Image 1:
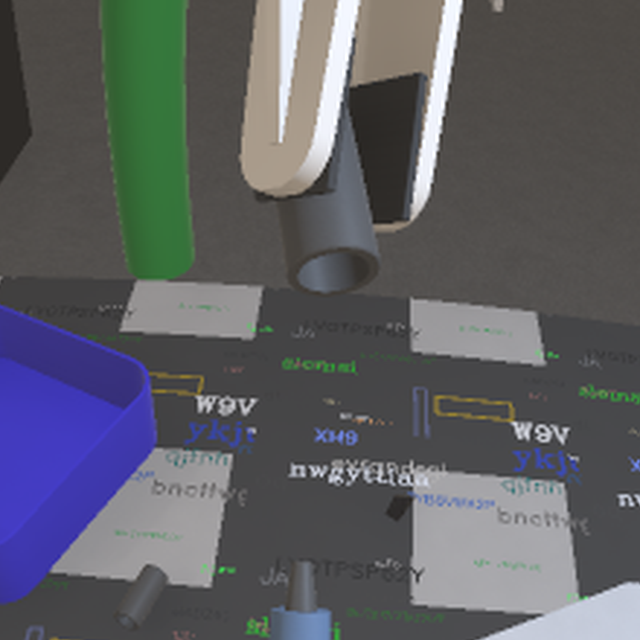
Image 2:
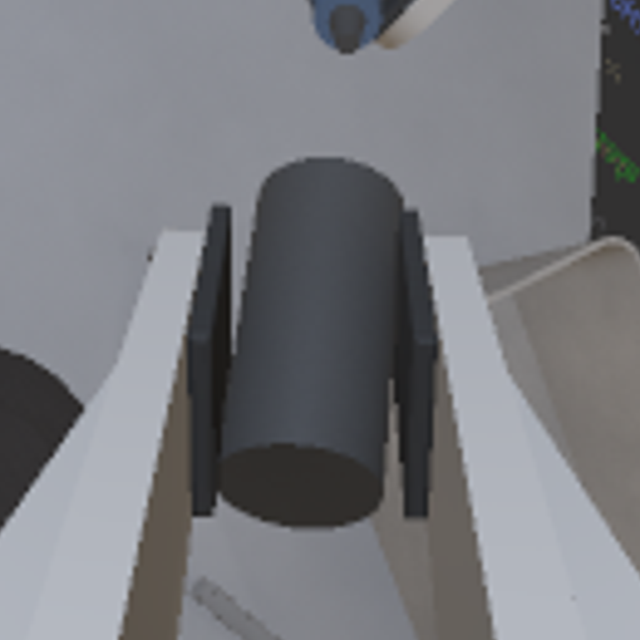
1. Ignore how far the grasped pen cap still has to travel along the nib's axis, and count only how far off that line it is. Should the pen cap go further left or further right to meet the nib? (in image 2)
right
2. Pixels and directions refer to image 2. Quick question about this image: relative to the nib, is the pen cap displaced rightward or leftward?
It's displaced leftward.
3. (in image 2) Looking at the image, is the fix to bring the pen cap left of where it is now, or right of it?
The fix is to bring it right.
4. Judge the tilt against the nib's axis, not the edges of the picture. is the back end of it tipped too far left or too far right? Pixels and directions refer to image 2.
left
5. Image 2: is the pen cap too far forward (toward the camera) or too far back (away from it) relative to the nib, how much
too far forward, 3.6 mm
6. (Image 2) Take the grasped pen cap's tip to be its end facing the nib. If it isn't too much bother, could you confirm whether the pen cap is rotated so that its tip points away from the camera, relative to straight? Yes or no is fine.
No
